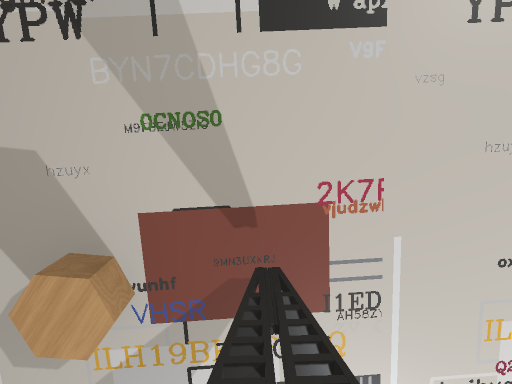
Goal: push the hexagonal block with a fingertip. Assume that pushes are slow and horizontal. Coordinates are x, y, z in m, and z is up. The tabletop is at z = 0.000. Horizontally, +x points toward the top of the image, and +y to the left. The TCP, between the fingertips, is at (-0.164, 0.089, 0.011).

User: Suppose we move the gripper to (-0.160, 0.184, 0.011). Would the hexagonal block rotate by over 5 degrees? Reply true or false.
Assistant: true
